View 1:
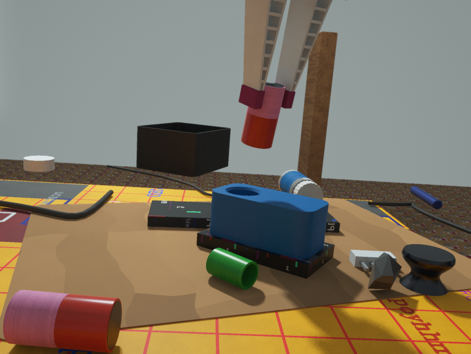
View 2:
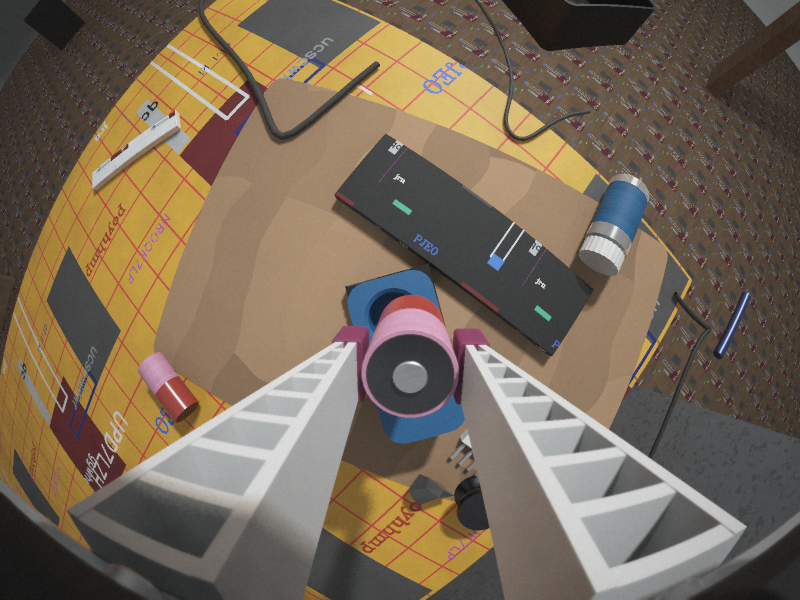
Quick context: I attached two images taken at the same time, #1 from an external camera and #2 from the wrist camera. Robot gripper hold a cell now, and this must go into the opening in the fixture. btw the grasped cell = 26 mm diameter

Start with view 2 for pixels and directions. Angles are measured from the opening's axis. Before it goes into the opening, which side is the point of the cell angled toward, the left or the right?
It's angled toward the right.
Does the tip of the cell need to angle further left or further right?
Further left
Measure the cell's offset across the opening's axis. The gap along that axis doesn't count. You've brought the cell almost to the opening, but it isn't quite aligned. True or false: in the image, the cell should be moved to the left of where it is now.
True
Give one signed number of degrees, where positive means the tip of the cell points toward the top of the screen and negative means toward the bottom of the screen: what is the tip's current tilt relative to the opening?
12
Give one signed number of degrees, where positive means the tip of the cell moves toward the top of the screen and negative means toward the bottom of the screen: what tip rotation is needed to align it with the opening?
-12
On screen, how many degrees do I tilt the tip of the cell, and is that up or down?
12°, down
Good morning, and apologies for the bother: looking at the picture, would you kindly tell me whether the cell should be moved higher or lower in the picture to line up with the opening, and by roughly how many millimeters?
Higher, by 2.2 mm
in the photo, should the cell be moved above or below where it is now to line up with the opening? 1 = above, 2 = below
1
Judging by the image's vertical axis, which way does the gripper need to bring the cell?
Up
